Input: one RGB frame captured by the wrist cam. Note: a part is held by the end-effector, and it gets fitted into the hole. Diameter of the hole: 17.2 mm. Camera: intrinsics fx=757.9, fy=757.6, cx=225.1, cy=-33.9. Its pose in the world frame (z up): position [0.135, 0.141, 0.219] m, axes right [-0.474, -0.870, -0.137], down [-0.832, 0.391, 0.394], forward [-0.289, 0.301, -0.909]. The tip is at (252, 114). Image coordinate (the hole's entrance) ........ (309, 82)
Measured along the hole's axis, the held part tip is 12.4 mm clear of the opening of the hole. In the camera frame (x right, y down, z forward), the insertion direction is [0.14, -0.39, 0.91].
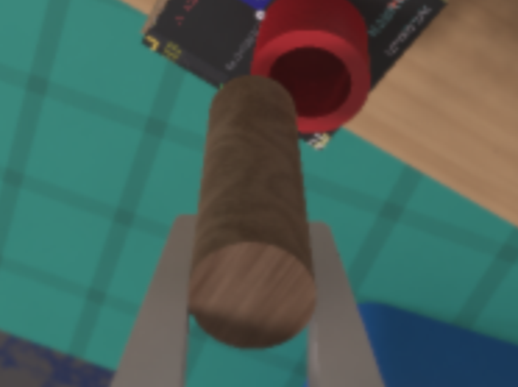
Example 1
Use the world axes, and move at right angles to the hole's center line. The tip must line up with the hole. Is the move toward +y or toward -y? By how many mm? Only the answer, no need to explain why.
-y, 9.3 mm
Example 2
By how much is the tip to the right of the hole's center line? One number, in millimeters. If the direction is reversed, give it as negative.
-10.4
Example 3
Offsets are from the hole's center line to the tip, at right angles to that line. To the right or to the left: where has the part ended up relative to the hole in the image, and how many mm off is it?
To the left, 10.4 mm
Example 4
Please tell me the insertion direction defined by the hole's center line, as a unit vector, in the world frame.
[0.00, 0.00, -1.00]
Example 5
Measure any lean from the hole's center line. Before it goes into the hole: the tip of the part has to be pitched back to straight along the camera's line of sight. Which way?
Toward the lens
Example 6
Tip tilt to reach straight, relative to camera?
7° toward the camera.
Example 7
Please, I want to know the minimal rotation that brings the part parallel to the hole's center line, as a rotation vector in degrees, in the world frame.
[-8, -3, 0]
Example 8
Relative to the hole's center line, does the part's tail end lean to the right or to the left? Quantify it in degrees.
Right, 5°
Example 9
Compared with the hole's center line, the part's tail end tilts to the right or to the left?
Right
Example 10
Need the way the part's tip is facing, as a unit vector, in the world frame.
[-0.05, 0.14, -0.99]
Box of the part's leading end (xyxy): [209, 75, 295, 153]
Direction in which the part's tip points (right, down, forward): [0.04, -0.29, 0.96]
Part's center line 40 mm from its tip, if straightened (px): (223, 273)
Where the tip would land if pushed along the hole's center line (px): (258, 80)
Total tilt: 9°
